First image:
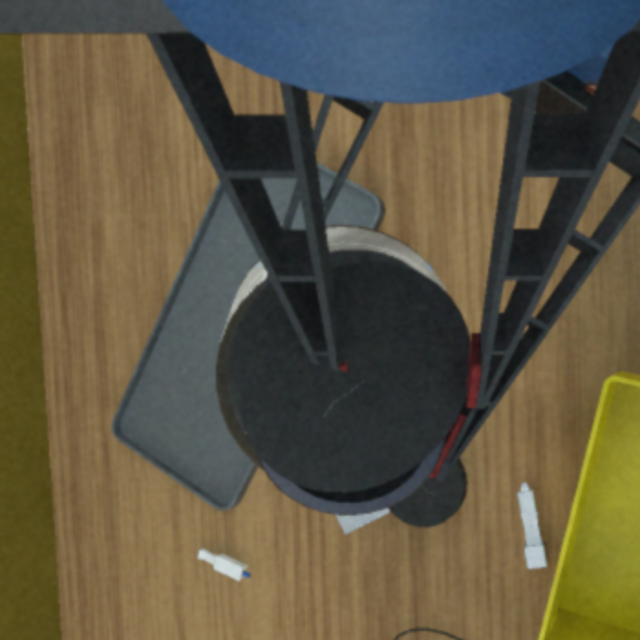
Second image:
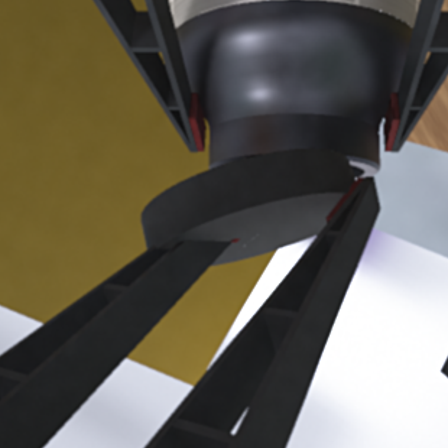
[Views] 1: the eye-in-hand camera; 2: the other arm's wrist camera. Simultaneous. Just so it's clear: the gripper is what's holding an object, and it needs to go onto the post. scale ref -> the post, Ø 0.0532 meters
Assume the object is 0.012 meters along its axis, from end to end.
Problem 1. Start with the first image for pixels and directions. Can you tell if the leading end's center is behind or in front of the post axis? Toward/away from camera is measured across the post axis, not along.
in front
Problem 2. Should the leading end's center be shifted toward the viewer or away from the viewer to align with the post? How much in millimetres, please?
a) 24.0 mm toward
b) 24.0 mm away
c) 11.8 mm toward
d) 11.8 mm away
b
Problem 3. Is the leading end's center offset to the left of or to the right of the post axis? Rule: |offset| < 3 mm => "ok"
ok
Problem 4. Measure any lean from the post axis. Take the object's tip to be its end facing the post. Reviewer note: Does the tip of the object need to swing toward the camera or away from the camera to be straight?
The tip needs to swing 2° away from the camera.
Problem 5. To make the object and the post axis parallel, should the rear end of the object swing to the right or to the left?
left
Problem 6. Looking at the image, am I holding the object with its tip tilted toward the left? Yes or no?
Yes
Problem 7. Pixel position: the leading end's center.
(345, 365)
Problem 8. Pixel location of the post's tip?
(350, 435)
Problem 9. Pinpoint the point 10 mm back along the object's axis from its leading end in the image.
(359, 381)
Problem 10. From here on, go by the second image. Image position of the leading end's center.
(247, 193)
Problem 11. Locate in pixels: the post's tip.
(294, 173)
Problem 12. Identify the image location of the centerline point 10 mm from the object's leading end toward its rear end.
(257, 227)
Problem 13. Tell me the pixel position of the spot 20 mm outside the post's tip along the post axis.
(294, 238)
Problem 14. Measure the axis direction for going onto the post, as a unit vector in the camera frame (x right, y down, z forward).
[0.00, -0.98, 0.21]
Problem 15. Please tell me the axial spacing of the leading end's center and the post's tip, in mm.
9.2 mm
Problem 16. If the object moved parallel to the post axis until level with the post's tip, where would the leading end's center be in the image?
(248, 161)
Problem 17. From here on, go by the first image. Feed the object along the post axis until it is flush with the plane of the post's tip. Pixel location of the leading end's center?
(344, 352)
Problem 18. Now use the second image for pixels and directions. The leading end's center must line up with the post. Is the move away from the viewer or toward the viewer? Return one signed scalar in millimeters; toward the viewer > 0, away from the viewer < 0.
-19.7
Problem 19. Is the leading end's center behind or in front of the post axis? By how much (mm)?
in front, 19.7 mm
